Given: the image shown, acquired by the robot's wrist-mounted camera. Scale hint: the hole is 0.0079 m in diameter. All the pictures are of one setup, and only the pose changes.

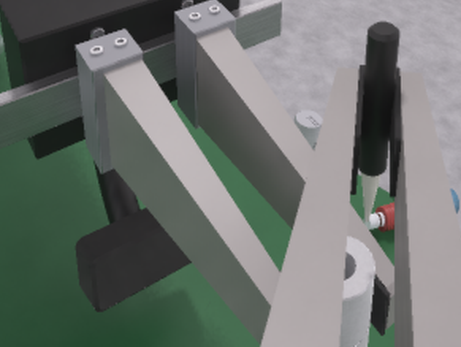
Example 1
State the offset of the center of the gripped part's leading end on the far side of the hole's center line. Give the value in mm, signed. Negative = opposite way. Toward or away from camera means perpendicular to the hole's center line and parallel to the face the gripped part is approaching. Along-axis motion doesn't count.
4
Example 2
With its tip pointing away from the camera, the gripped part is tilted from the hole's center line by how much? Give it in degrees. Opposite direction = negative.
0.0
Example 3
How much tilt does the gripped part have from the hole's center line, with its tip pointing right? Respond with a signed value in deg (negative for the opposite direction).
0.0
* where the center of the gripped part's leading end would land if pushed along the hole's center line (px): (364, 252)

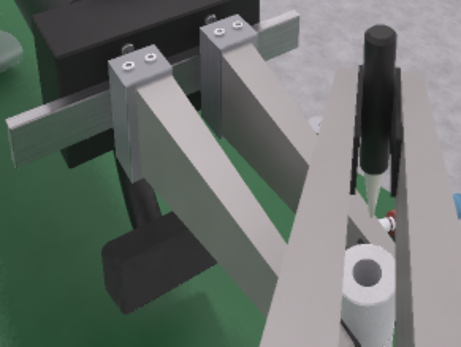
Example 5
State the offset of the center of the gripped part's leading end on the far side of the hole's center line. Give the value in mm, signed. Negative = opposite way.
-2
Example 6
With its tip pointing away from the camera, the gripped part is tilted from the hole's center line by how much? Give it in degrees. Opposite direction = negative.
2.6
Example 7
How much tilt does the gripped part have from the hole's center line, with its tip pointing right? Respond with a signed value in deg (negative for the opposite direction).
1.6
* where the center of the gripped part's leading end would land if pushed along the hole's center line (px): (365, 278)

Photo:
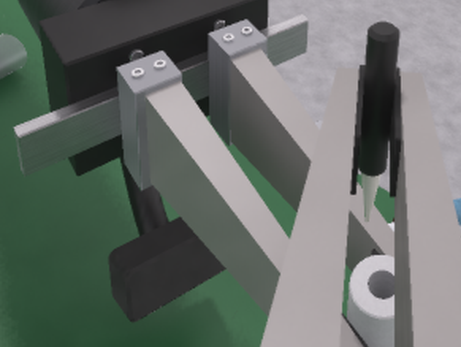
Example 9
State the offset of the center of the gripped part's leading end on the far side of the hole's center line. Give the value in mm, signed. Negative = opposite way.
-1
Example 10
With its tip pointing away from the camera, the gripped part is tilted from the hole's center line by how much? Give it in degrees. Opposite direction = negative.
0.0
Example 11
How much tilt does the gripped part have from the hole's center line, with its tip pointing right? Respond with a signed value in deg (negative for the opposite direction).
0.0
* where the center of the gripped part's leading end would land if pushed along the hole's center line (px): (361, 284)

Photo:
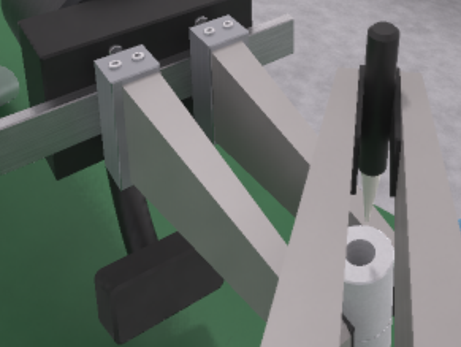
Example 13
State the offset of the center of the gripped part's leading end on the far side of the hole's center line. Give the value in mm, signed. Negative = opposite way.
1
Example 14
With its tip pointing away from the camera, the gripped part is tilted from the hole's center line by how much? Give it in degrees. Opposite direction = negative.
4.5
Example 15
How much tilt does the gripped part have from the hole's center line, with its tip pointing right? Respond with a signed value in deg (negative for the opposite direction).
-2.7
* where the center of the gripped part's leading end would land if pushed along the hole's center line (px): (366, 249)

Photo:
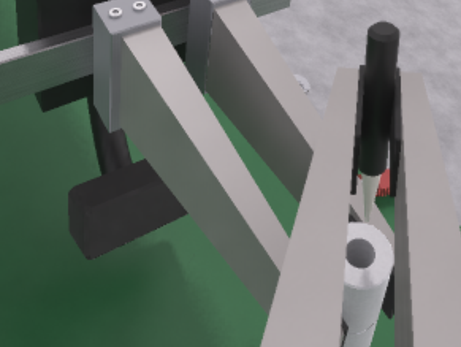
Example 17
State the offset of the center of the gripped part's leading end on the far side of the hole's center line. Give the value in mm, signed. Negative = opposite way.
2
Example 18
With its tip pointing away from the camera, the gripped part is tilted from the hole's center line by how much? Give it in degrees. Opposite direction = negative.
-2.4
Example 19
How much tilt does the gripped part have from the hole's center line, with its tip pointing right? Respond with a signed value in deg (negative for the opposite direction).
6.6
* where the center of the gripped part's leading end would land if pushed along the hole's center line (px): (360, 246)

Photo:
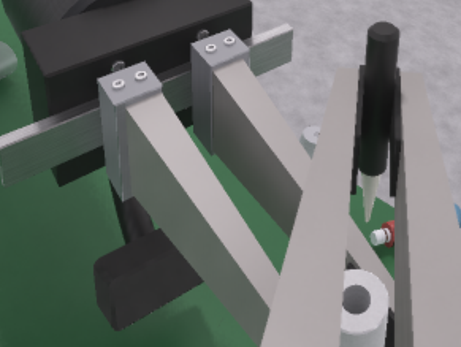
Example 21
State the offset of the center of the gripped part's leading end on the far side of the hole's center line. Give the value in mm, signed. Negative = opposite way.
1
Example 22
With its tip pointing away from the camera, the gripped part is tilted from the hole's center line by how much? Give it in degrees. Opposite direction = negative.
0.0
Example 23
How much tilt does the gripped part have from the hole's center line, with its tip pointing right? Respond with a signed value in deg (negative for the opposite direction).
0.0
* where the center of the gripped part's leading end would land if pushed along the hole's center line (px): (360, 297)
